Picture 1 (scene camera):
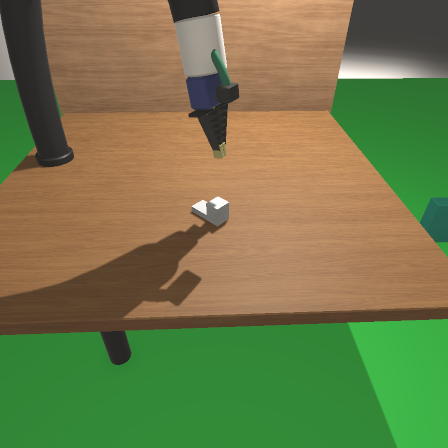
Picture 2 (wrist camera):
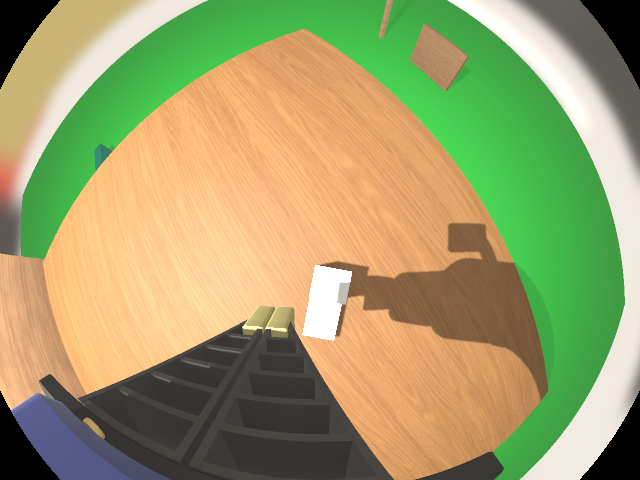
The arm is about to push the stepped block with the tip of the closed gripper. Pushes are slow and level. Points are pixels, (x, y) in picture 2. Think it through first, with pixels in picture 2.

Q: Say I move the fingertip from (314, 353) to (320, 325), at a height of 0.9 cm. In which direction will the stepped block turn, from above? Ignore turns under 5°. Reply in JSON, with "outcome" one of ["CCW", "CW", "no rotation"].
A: Center of mass: (327, 294)
The line of the push goes through the center of mass.
That leaves almost no lever to turn it.
Answer: {"outcome": "no rotation"}
